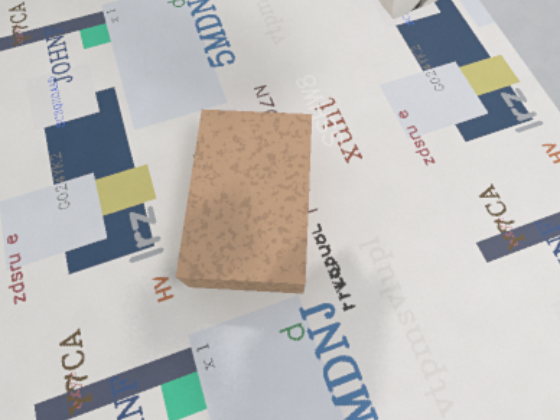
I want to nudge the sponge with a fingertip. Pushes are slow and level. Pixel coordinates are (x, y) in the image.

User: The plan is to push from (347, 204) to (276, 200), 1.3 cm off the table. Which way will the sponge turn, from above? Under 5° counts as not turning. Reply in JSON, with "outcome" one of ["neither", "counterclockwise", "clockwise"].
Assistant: {"outcome": "neither"}
